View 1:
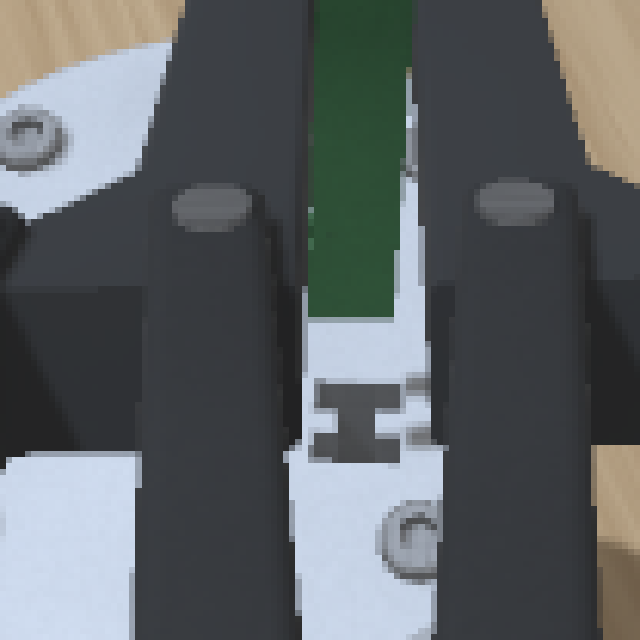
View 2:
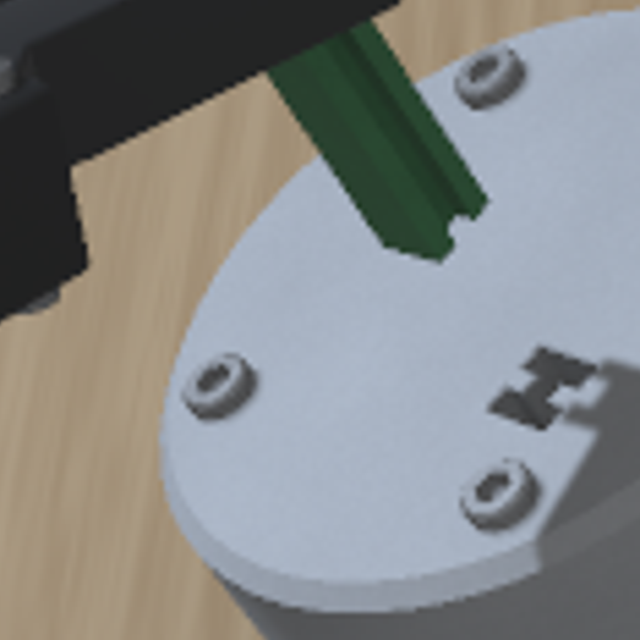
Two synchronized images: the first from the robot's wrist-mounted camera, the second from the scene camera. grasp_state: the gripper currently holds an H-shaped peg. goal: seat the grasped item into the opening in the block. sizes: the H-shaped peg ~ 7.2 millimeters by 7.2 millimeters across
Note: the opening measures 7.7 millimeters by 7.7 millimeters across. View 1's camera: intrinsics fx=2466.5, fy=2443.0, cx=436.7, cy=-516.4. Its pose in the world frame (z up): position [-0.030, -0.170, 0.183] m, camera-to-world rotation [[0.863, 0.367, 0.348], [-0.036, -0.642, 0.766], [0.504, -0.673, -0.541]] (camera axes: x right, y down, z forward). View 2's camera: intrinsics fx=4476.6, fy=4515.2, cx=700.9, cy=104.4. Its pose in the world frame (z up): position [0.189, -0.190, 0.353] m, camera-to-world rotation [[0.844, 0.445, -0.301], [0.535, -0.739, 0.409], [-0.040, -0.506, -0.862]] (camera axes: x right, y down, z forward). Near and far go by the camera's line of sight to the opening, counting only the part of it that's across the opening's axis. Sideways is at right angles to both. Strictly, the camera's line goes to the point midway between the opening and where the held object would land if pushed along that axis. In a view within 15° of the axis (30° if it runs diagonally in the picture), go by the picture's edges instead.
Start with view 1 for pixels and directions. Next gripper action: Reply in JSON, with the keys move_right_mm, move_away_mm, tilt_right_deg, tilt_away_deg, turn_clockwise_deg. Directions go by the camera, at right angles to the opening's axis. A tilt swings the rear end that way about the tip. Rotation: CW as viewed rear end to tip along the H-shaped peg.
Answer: {"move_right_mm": 0.5, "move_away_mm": -0.8, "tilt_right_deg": -2, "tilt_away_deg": 0, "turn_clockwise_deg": 3}
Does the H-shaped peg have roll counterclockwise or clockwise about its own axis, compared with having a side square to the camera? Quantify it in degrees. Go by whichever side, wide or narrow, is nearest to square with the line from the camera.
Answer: 2° counterclockwise
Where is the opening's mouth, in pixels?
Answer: (357, 420)
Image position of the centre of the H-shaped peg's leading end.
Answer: (350, 281)
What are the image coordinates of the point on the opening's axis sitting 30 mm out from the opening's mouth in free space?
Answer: (355, 217)
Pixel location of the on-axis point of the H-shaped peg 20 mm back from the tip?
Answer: (357, 134)
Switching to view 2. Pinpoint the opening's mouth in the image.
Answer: (541, 387)
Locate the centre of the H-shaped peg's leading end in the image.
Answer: (436, 224)
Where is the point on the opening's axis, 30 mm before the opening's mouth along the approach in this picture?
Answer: (379, 150)
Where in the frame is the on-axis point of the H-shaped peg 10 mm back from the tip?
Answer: (383, 144)
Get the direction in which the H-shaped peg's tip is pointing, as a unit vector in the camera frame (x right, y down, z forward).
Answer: [0.41, 0.68, 0.61]
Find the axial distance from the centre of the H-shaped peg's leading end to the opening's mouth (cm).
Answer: 2.00
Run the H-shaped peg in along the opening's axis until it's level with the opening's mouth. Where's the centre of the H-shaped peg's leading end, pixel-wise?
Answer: (543, 379)
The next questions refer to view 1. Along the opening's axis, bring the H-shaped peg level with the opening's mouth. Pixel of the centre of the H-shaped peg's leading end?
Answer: (352, 412)
